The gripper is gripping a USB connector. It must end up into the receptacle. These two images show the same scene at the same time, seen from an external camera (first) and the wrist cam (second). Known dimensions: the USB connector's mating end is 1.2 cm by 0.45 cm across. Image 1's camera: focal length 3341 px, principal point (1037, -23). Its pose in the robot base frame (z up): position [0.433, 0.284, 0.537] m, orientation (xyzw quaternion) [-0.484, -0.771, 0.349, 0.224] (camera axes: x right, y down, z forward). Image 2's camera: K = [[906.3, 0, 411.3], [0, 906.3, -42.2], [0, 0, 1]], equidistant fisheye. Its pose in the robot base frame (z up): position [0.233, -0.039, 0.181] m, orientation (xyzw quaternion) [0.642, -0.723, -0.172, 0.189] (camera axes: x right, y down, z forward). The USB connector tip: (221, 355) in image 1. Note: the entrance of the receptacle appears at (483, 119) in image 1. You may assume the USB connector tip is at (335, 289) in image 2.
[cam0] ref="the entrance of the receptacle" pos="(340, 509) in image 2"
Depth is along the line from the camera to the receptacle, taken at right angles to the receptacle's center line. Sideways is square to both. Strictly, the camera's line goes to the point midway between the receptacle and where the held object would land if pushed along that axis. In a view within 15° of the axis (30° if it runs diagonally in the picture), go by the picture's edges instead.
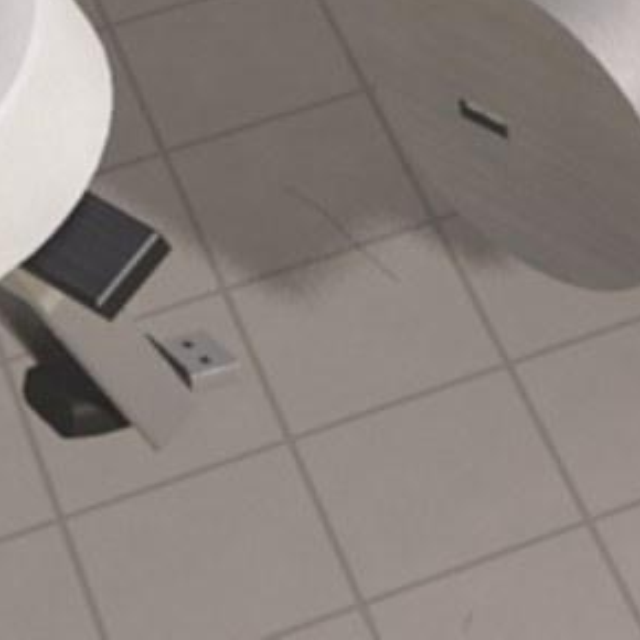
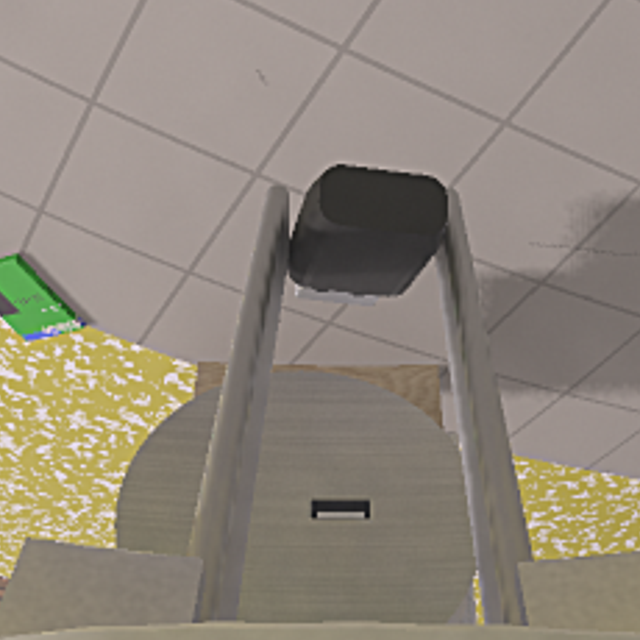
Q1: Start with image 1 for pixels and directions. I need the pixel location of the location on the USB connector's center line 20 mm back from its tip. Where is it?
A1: (125, 381)
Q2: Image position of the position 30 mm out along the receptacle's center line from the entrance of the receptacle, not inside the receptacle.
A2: (376, 210)
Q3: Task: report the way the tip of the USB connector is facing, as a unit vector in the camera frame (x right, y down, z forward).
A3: [0.65, -0.15, 0.74]
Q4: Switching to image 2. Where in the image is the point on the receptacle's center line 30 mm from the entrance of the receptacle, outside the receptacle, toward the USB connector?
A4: (338, 440)
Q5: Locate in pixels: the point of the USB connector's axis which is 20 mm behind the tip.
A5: (359, 244)
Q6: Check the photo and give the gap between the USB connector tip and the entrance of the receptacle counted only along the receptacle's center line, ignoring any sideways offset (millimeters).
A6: 71.0
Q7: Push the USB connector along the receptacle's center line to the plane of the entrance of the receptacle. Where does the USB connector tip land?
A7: (341, 496)
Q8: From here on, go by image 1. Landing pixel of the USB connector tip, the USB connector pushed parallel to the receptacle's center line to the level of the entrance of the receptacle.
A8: (484, 130)
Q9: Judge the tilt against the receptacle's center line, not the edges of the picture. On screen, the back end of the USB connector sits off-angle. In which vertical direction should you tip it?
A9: Down
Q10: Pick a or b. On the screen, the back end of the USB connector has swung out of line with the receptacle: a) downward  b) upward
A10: b
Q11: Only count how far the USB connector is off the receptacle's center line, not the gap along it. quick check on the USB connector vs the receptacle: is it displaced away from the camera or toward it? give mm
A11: away from the camera, 2.5 mm
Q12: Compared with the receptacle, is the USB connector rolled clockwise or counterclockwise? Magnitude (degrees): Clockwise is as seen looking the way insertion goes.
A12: 1 degree clockwise
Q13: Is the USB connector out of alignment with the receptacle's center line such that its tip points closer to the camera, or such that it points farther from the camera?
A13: Farther
